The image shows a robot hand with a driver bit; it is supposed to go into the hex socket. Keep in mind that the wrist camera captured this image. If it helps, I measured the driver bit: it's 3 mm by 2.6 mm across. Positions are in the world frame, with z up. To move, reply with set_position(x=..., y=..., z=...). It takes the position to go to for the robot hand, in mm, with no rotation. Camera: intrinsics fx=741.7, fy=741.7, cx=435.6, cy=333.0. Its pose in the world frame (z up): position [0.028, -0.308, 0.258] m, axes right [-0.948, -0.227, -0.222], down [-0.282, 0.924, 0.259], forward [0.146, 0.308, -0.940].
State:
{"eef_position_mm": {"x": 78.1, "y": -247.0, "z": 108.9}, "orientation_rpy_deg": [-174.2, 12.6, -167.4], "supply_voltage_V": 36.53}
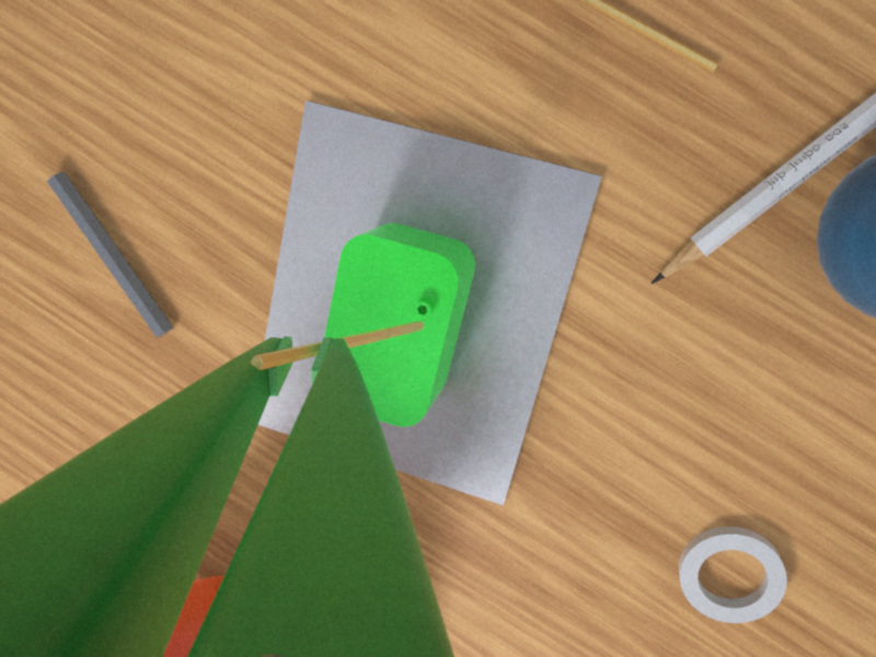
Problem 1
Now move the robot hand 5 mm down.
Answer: set_position(x=78.1, y=-247.0, z=103.9)
